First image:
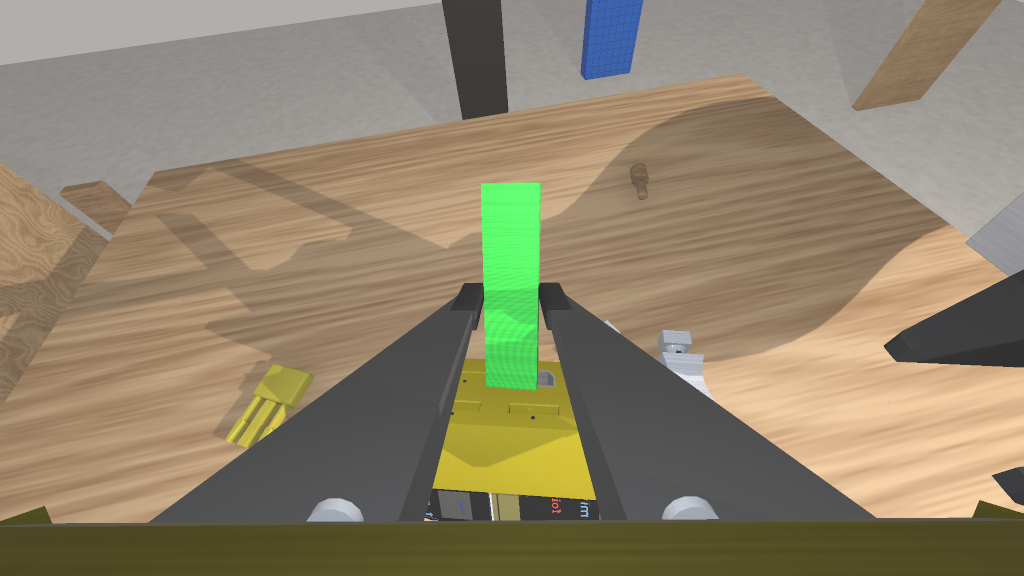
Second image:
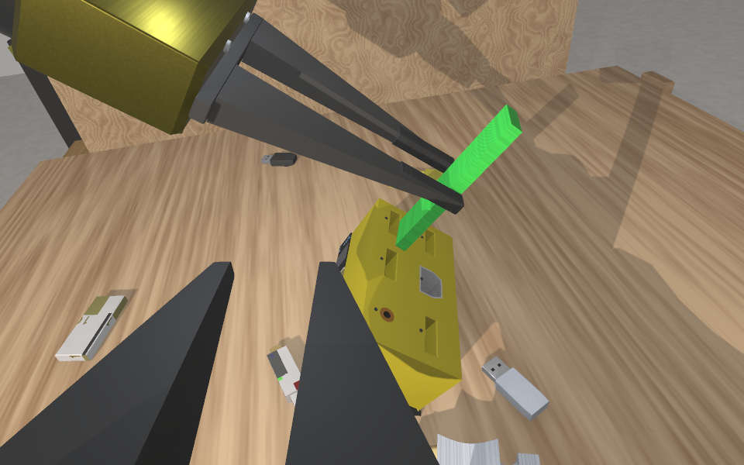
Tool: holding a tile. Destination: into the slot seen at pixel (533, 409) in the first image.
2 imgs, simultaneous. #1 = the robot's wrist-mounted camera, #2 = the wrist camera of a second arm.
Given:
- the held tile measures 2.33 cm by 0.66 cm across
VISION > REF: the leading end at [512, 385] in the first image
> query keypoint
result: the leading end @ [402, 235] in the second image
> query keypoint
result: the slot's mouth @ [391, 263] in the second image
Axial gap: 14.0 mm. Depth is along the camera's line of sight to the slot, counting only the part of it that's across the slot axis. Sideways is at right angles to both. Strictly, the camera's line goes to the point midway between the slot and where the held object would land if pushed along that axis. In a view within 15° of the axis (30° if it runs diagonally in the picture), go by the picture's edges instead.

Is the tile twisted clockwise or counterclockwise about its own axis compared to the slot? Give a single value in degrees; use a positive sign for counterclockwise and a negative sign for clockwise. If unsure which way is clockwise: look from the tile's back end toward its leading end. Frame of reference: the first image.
-4

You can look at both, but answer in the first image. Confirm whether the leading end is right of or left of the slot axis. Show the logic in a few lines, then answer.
Leading end at [512, 385], slot at [533, 409]
Gap along the axis ≈ 14.0 mm
Pushed straight in, it lands at [512, 410]
Its miss has a component of 21.0 px left
Scale that way ≈ 2.09 px/mm
Offset = 21.0 / 2.09 = 10.0 mm
Final answer: left

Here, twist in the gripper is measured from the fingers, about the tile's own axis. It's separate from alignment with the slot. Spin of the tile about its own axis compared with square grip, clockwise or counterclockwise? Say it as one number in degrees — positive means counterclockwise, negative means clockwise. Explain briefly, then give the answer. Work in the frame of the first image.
Across its leading end, its midline runs from [487, 383] to [537, 387]
Square in the fingers, that would run from [487, 385] to [537, 385]
So it's rolled about 9° clockwise
Final answer: -9

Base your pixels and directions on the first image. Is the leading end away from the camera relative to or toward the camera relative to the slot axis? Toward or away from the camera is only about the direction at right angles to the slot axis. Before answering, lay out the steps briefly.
The first image: leading end at [512, 385], slot at [533, 409]
The second image: leading end at [402, 235], slot at [391, 263]
Let g be the gap along the axis, d the offset away from the first image's camera, and s the offset to the right in the first image
s ≈ -10.1 mm
In the first image it looks 10.2 mm out along the axis: 0.81 g + 0.59 d + 0.02 s = 10.2
In the second image it looks -6.3 mm across the axis (right is positive): 0.88 d + 0.47 s = -6.3
Solving: g = 14.1 mm, d = -1.8 mm
Final answer: toward

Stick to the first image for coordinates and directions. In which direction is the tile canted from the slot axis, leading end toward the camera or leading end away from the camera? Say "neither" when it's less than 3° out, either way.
neither

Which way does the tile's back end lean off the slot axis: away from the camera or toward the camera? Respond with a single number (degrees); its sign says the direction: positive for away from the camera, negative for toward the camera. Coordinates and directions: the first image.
2
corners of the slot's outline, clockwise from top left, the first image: [509, 403], [558, 405], [558, 414], [508, 412]
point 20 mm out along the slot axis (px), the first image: [534, 372]
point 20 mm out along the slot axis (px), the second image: [410, 242]
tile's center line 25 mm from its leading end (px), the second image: [428, 208]
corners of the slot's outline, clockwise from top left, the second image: [387, 247], [397, 252], [395, 280], [385, 275]
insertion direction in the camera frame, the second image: [-0.50, 0.64, 0.58]
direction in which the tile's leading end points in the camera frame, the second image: [-0.54, 0.62, 0.57]
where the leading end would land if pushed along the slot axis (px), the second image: [389, 250]

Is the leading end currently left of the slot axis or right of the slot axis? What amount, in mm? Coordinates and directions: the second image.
6.1 mm left

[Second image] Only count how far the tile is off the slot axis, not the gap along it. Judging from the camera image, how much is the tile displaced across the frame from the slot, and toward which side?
6.1 mm toward the left
